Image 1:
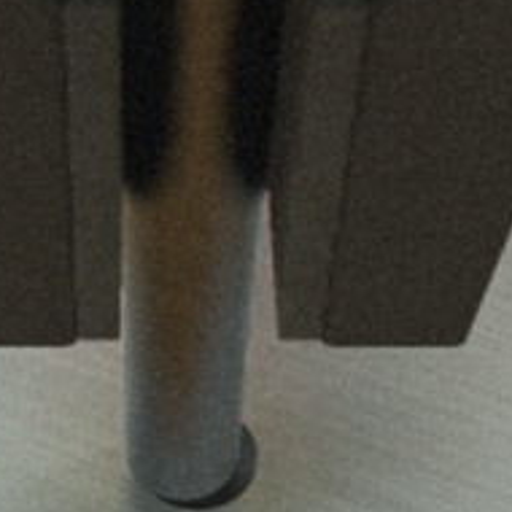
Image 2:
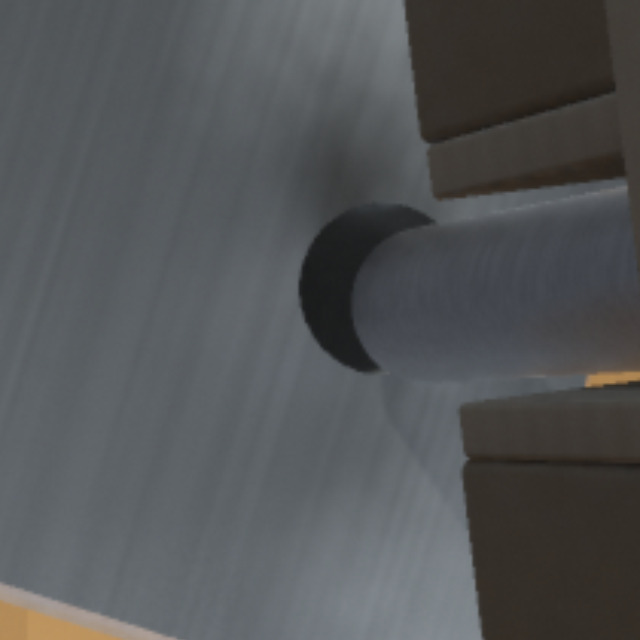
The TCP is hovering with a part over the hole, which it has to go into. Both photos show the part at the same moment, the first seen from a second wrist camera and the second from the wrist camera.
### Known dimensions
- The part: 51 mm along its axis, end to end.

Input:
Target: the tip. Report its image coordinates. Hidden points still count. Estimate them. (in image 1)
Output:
(181, 454)
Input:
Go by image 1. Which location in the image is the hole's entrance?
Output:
(196, 455)
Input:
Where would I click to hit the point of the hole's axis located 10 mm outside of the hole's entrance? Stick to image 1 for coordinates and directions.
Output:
(201, 370)
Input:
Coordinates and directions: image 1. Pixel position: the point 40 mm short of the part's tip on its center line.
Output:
(202, 21)
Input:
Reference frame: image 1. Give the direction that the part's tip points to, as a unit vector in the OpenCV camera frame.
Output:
[0.00, 0.57, 0.82]
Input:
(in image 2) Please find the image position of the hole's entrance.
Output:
(383, 288)
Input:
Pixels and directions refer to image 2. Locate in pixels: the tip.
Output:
(419, 306)
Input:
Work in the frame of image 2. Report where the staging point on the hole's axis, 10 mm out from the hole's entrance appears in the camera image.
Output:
(470, 275)
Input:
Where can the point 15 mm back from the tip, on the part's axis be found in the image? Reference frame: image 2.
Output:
(578, 286)
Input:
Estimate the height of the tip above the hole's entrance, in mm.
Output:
1.7 mm
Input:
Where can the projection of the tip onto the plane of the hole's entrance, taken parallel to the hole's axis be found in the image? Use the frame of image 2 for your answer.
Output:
(405, 308)
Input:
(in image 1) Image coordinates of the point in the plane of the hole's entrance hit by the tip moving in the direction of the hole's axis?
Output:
(180, 468)
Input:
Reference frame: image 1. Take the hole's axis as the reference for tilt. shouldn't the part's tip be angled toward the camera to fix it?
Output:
yes
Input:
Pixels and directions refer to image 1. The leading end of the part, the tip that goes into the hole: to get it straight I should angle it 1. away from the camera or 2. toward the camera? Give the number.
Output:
2
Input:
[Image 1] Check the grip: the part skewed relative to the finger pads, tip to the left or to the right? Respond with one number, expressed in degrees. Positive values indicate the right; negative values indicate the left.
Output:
0.0
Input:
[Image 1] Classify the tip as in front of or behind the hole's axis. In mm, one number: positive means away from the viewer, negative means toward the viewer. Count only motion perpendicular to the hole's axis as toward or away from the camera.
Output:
-1.1
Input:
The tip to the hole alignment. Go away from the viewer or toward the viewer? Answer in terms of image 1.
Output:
away
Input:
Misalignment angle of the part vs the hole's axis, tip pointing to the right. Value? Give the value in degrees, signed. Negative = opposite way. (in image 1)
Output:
-0.2
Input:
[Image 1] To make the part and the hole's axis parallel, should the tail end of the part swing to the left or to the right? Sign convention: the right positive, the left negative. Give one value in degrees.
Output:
-0.2
